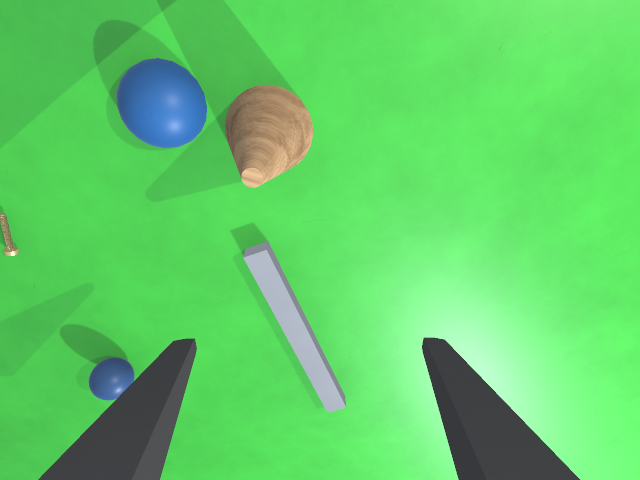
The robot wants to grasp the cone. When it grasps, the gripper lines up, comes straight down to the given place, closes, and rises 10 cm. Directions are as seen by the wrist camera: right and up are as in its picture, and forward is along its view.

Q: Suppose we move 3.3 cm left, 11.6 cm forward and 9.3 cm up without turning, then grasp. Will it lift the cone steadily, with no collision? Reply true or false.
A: false

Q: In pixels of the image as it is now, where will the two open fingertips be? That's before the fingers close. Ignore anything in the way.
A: (201, 120) and (309, 121)

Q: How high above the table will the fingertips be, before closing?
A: 7.5 cm

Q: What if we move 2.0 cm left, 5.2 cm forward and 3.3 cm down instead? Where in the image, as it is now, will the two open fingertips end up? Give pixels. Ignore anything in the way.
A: (187, 393) and (339, 392)

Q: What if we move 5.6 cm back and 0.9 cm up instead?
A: (56, 389) and (534, 385)

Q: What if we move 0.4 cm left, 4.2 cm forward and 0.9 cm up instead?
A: (219, 290) and (382, 290)

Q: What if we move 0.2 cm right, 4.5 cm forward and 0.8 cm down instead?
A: (239, 333) and (398, 333)
